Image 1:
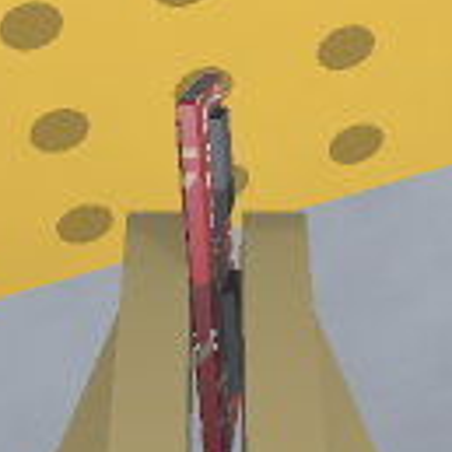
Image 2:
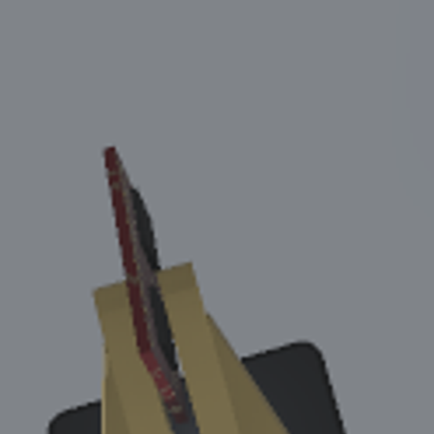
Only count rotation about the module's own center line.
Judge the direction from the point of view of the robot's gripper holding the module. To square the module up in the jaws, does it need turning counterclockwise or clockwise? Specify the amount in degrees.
4.4° clockwise
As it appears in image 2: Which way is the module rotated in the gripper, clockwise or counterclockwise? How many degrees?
4.4° clockwise
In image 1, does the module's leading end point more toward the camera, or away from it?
Away
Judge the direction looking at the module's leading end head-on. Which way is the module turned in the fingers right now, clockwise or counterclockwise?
Clockwise
